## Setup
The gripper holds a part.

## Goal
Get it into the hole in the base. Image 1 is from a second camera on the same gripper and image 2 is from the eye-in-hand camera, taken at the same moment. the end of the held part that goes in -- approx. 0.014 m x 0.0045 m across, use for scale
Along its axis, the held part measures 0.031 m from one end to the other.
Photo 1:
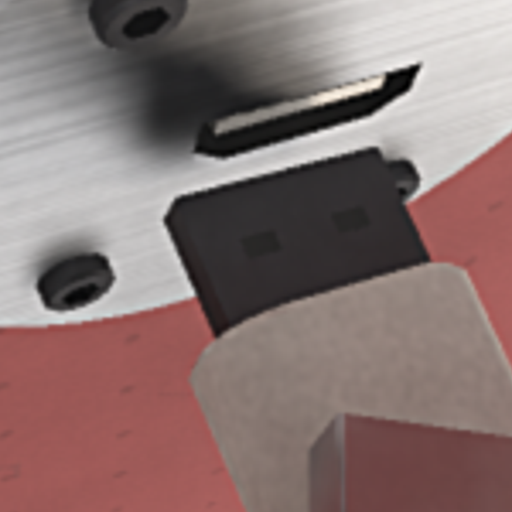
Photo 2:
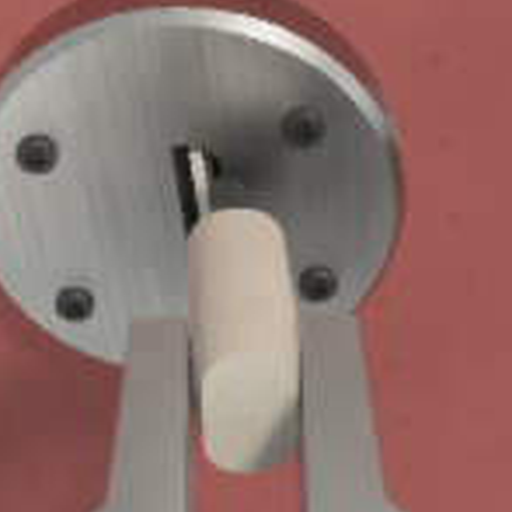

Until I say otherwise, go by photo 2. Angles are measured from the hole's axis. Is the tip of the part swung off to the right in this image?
No.
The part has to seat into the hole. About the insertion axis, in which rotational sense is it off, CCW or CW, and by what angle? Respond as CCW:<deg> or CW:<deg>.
CW:6
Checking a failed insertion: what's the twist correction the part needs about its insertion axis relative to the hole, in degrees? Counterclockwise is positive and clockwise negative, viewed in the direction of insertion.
6°
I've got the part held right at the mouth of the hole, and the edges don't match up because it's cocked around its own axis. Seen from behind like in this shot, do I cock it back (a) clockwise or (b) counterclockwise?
b
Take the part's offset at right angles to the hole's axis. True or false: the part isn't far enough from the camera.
False
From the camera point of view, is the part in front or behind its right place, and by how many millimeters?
Behind, 2 mm
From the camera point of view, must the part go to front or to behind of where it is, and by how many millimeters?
To front, 2 mm
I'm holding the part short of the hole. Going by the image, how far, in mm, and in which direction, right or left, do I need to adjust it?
4 mm, left
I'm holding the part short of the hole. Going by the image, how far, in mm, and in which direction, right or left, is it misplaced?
4 mm, right
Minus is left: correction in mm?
-4 mm
